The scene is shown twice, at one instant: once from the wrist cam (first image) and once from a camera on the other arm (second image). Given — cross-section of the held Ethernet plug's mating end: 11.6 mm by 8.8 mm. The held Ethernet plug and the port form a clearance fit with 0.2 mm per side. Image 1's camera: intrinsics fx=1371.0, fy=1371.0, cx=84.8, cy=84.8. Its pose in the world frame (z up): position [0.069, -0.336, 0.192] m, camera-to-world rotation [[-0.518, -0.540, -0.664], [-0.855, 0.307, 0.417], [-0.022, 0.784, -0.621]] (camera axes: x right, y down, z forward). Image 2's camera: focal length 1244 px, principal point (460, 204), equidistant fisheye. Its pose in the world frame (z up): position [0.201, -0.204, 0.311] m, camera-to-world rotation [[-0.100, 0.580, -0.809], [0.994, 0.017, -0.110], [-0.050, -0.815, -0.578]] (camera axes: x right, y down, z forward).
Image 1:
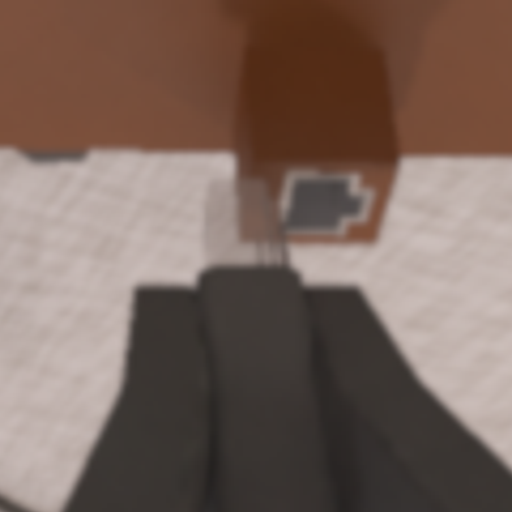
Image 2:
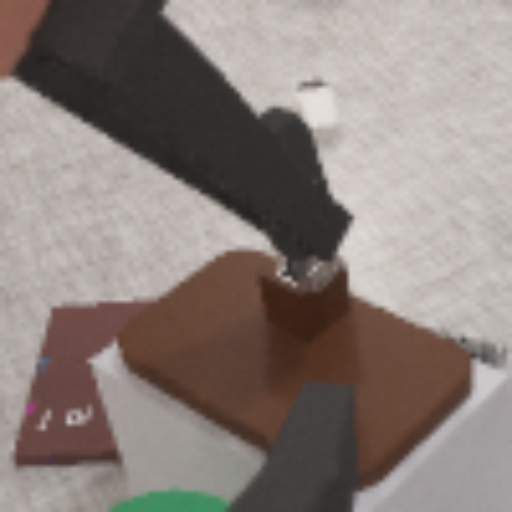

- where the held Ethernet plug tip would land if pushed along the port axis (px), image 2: (322, 285)
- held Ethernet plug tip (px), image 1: (233, 211)
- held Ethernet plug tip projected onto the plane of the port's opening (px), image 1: (231, 191)
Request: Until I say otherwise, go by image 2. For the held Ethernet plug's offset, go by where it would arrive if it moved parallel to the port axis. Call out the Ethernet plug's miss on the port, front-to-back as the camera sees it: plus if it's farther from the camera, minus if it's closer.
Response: -9.6 mm
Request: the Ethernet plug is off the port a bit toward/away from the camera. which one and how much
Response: toward, 9.6 mm
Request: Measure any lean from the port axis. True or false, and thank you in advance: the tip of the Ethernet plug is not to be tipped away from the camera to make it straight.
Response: True
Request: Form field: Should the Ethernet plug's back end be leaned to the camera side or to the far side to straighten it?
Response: The back end should be leaned 5.6° to the far side.
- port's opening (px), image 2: (301, 267)
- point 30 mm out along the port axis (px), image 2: (287, 178)
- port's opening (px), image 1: (316, 205)
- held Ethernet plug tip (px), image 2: (321, 276)
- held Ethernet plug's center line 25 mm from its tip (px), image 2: (298, 210)
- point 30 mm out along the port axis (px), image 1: (339, 437)
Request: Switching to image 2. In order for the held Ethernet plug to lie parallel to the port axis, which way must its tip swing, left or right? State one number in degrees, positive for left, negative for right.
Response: 7.9
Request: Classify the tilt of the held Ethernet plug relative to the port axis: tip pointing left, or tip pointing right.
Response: right
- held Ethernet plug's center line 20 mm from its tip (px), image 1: (247, 348)
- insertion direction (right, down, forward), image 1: [0.02, -0.78, 0.62]
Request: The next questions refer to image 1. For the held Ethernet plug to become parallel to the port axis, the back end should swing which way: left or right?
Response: left
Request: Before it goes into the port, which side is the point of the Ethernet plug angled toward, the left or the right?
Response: It's angled toward the left.
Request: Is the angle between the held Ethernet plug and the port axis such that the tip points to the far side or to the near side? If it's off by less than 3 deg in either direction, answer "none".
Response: far side
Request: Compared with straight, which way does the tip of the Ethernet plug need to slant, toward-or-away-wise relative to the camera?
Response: Toward the camera
